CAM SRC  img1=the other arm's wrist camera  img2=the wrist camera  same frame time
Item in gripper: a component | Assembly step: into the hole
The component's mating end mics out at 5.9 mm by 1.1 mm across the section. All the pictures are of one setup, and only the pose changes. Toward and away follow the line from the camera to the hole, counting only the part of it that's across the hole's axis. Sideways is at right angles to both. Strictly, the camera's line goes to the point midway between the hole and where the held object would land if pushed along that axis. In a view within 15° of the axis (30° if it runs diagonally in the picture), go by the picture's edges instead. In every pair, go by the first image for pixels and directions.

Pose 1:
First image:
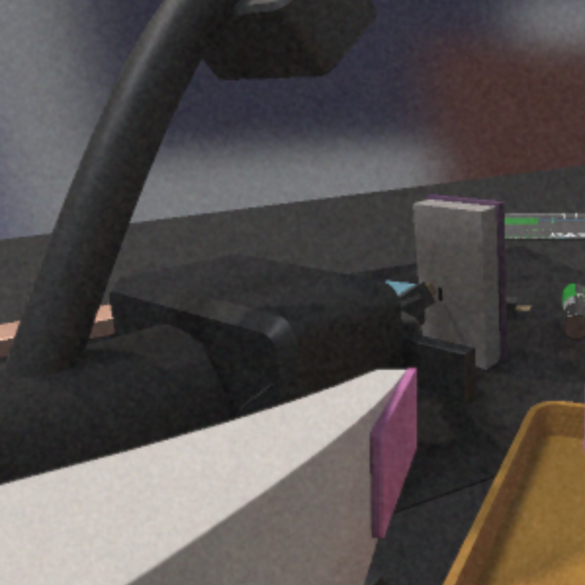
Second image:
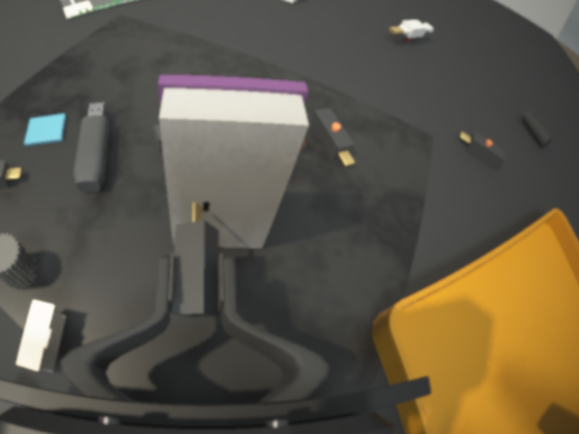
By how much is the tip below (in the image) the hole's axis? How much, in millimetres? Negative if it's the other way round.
-4.2

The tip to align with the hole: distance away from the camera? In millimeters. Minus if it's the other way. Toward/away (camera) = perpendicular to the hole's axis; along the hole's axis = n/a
-0.9
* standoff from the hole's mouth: 1.4 mm

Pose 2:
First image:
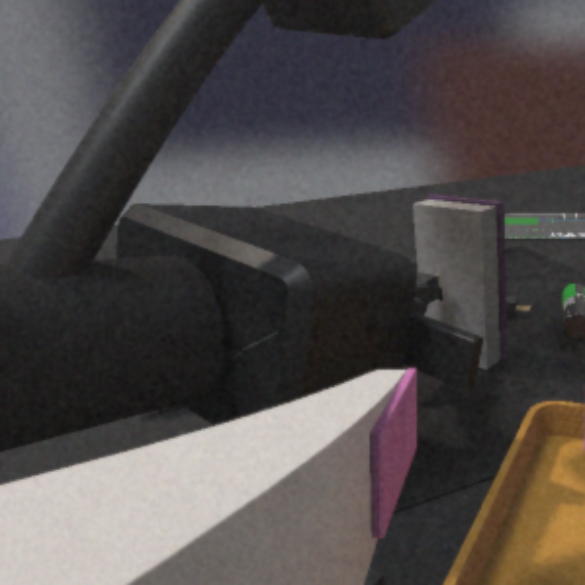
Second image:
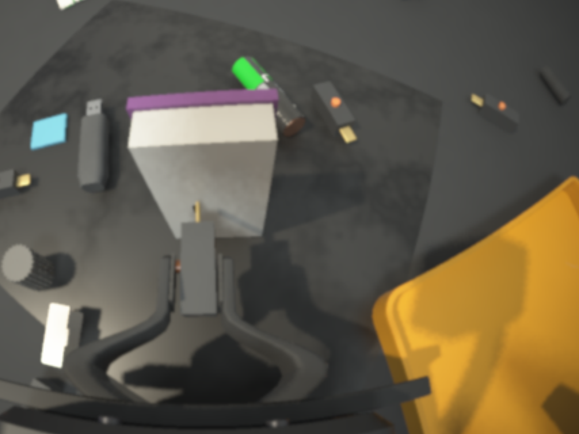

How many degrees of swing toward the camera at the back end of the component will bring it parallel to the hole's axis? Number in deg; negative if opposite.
-1

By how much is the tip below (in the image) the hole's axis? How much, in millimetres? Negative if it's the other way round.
-6.0

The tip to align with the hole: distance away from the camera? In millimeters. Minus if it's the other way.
4.8
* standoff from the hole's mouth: 1.8 mm

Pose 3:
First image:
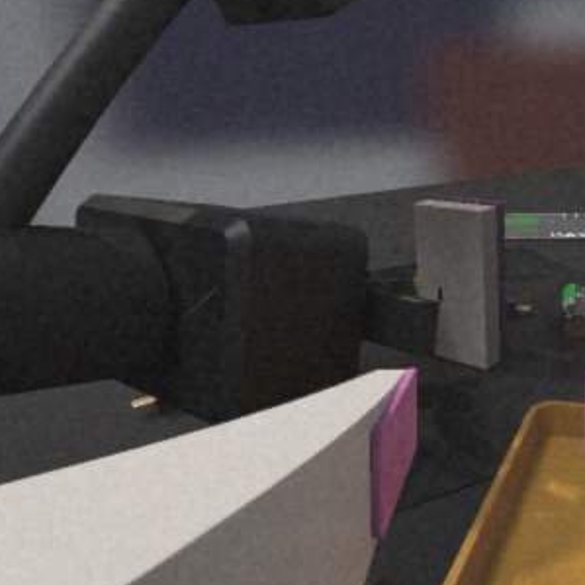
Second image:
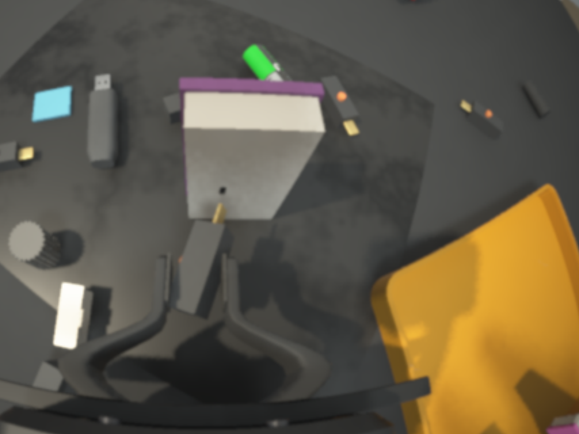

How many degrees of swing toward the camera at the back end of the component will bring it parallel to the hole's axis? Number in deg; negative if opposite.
16

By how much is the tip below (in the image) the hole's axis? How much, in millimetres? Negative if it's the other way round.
-8.2

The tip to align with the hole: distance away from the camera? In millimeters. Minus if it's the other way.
3.6
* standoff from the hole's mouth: 9.6 mm

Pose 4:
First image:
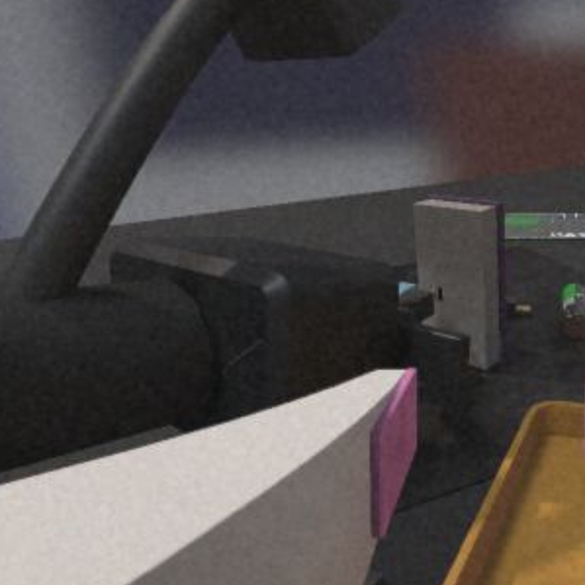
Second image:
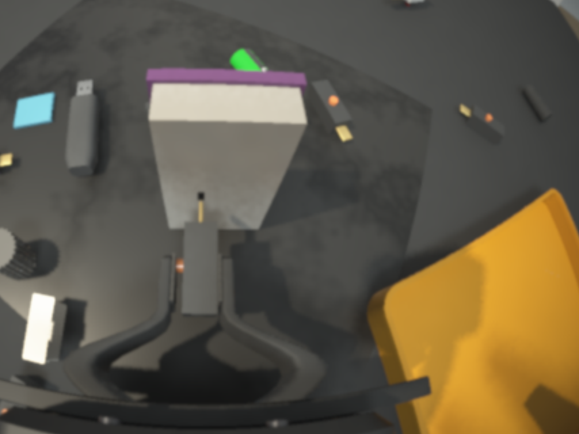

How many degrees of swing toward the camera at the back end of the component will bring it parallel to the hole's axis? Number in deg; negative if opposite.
0

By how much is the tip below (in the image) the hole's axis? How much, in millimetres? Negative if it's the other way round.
0.0

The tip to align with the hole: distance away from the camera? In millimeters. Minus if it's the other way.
0.0
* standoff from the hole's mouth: 3.2 mm

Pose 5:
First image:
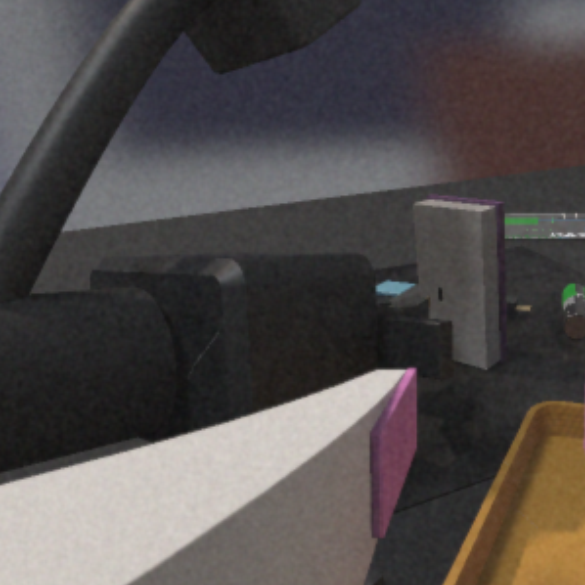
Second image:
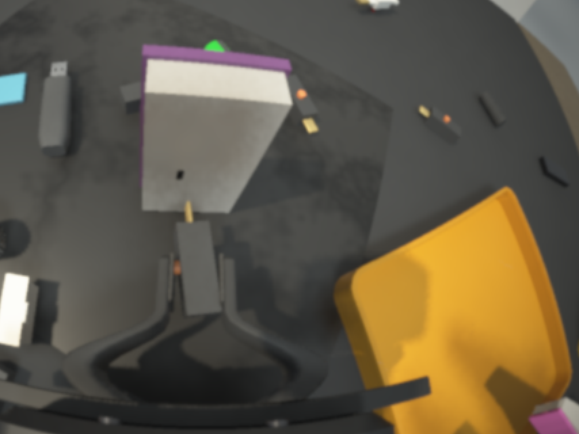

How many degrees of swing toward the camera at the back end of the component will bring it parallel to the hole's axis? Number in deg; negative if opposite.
-5

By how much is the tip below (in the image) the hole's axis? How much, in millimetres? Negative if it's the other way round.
1.1

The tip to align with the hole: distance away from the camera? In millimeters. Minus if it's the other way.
2.1
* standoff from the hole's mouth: 10.9 mm

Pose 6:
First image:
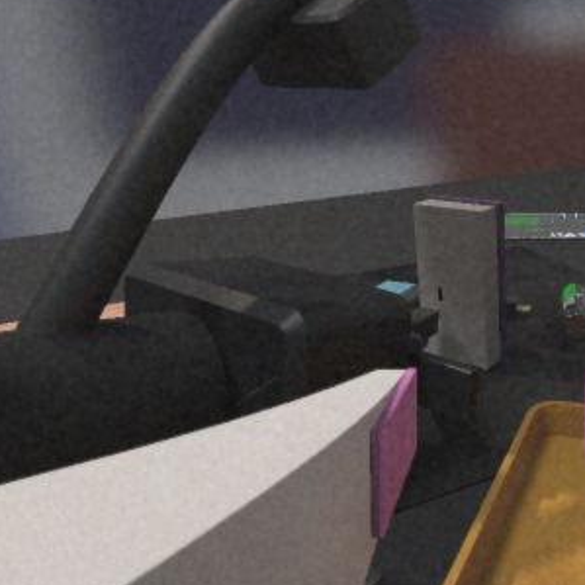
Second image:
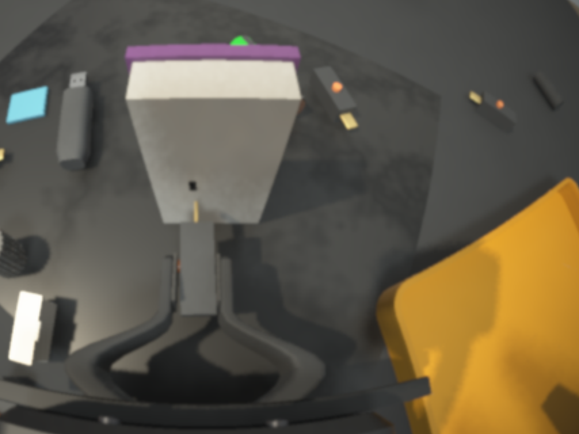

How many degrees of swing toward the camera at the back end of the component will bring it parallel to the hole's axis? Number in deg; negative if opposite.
-1

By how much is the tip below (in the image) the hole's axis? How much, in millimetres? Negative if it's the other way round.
7.7

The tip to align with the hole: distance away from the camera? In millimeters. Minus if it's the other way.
-3.6

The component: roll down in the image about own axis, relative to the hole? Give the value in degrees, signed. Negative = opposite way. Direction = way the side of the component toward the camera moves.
2
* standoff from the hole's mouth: 2.5 mm
